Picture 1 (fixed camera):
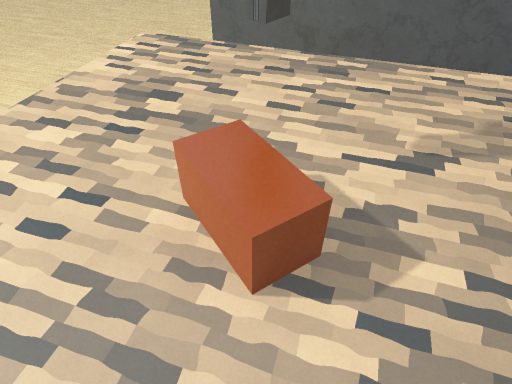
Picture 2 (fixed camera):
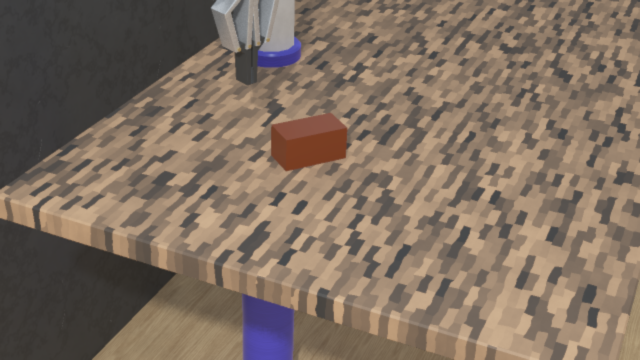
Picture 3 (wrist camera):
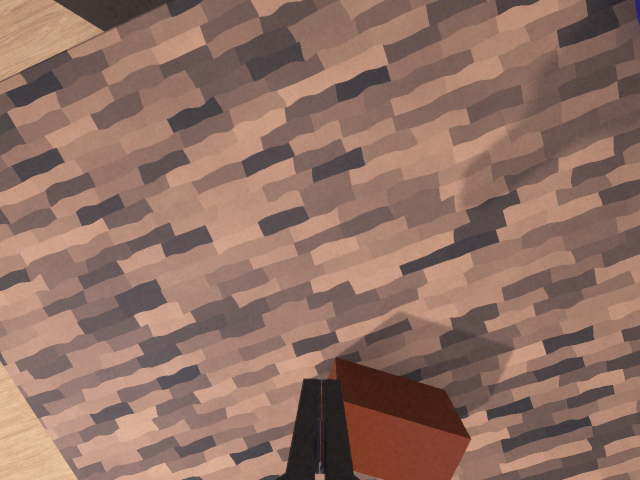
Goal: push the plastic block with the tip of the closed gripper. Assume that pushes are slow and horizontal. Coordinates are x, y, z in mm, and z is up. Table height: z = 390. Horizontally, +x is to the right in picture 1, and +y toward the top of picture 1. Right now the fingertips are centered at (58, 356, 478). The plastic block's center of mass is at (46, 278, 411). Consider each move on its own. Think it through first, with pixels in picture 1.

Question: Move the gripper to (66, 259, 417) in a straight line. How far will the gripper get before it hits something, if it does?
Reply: Path of the gripper's tip: (268, 16) to (286, 217)
Height above the table: 88 mm to 27 mm
After 88 mm, a finger hits the plastic block at (269, 174).
Answer: About 88 mm

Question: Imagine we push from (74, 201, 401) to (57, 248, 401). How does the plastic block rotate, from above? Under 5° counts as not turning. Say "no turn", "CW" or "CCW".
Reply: Center of mass: (245, 197)
Path: (312, 355) to (265, 255)
Looking along the push, its line passes 1 mm left of the center of mass.
That leaves almost no lever to turn it.
Answer: no turn
